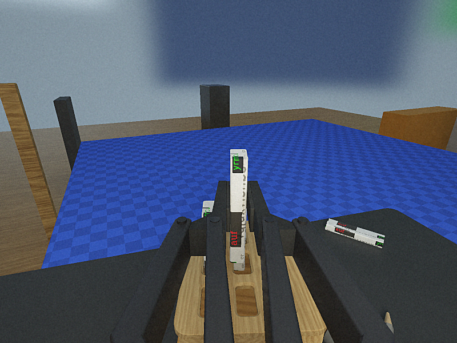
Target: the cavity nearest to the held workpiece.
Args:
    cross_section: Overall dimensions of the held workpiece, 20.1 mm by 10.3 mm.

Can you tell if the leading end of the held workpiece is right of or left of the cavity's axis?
Left
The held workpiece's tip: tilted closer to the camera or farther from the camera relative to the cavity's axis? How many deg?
Closer, 1°
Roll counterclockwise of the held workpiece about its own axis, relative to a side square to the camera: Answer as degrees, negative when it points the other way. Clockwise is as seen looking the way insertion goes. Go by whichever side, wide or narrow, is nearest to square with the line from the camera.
3
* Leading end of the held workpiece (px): (236, 253)
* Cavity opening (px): (241, 261)
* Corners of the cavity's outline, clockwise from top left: (232, 251), (248, 251), (252, 272), (234, 273)
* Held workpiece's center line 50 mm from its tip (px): (237, 191)
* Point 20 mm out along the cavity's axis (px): (242, 239)
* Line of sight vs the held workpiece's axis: 50°
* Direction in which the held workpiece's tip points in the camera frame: [0.00, 0.93, 0.37]
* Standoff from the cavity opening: 7.2 mm
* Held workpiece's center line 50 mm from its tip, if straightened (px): (237, 191)
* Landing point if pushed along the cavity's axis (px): (236, 260)
